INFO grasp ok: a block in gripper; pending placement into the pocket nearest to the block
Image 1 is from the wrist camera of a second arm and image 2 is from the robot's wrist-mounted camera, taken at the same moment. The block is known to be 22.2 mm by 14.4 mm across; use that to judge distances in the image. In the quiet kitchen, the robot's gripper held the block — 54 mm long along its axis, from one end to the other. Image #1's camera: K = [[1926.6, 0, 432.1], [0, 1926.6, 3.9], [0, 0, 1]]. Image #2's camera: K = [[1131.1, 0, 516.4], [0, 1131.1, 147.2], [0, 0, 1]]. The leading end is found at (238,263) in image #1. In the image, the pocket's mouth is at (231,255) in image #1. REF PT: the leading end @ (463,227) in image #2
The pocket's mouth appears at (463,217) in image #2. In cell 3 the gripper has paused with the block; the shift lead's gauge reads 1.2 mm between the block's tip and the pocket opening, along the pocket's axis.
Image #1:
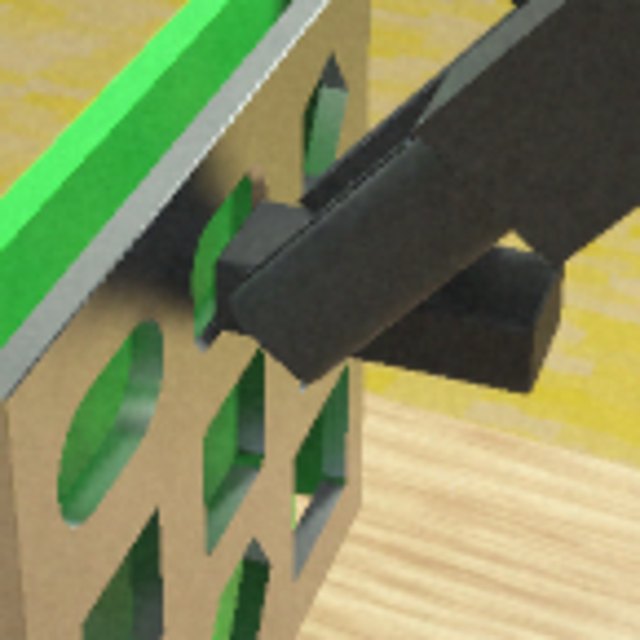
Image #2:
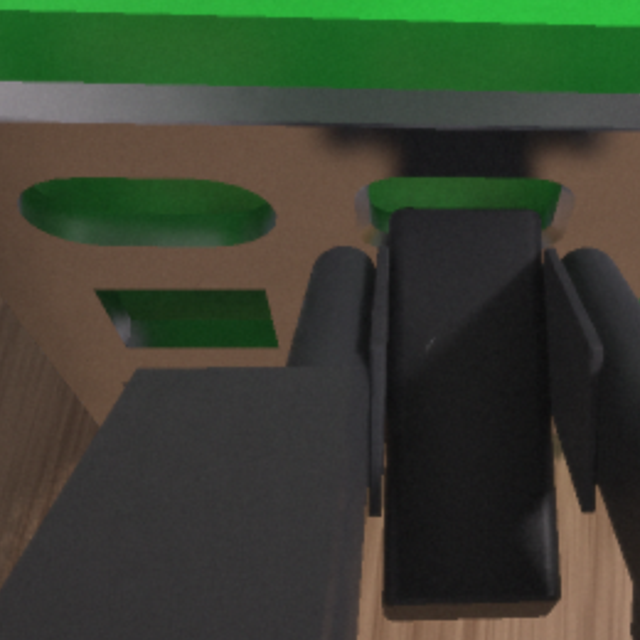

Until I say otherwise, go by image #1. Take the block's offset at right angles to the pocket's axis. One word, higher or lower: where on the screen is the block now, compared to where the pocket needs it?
lower
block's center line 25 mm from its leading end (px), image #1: (378,291)
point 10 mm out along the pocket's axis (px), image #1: (286,266)
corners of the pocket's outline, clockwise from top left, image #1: (261,161), (262,261), (199,353), (196,248)
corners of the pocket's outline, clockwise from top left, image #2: (367,183), (566,185), (549,247), (369,246)
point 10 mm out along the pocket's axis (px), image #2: (464,278)
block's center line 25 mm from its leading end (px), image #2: (466,389)
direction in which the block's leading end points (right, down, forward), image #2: [-0.04, -0.86, 0.50]
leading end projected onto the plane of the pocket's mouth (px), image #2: (463,220)
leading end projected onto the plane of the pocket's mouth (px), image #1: (231,261)
